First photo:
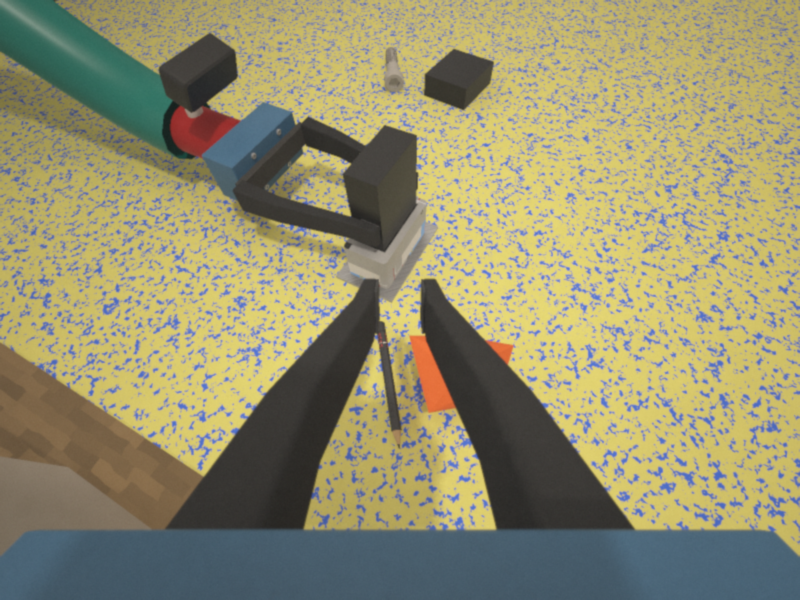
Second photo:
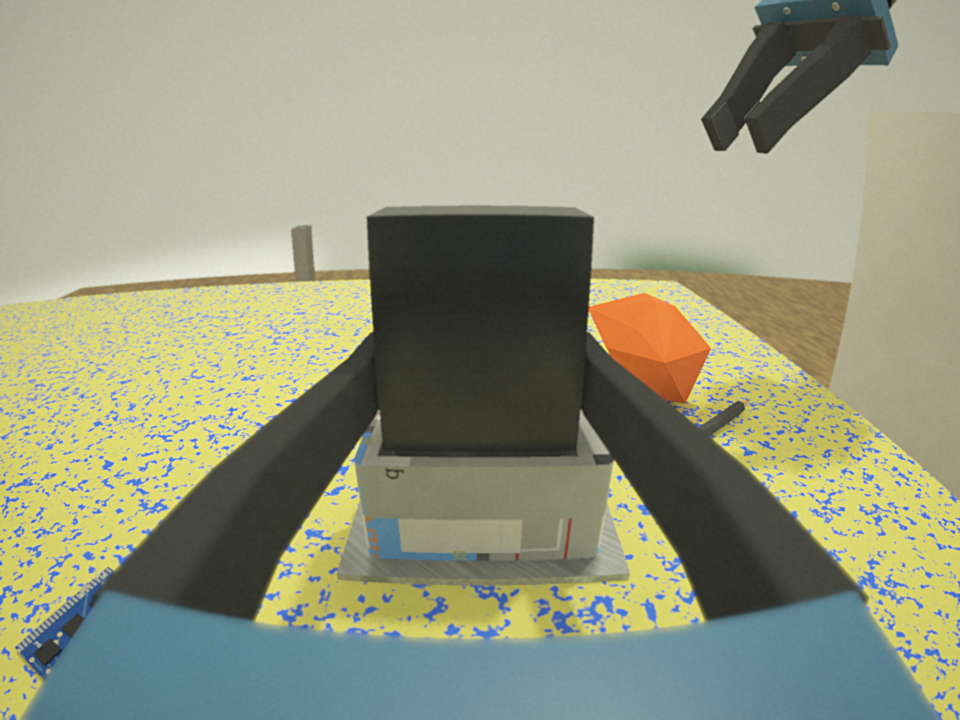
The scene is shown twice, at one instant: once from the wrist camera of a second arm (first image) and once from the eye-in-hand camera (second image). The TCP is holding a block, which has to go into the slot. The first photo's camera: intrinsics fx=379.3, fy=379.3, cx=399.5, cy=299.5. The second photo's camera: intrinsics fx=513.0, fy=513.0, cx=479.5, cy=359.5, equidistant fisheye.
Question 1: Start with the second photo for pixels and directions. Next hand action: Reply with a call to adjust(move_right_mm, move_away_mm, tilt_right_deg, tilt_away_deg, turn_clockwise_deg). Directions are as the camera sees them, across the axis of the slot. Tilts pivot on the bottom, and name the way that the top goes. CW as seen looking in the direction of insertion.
adjust(-0.6, 0.0, 0, 0, 0)
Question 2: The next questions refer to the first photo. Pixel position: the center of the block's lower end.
x=386, y=221
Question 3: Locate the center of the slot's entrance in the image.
x=387, y=221
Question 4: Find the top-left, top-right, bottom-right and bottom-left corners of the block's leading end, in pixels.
x=389, y=193, x=416, y=203, x=383, y=251, x=355, y=239
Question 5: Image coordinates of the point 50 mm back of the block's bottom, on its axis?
x=382, y=175
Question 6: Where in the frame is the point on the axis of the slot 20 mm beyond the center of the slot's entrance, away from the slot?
x=385, y=204
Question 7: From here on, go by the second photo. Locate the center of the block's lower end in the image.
x=479, y=429
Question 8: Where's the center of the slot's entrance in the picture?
x=477, y=432
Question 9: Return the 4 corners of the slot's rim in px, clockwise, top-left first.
x=391, y=411, x=564, y=411, x=578, y=456, x=377, y=456
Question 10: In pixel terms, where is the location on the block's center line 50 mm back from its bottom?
x=480, y=275
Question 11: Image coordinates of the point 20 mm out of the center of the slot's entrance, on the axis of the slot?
x=477, y=375
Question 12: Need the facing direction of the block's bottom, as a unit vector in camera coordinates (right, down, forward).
[0.00, 0.93, 0.37]
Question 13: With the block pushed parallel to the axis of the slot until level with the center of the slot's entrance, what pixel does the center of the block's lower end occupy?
x=479, y=432
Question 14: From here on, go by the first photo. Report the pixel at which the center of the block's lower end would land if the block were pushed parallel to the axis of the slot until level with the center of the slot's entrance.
x=386, y=221
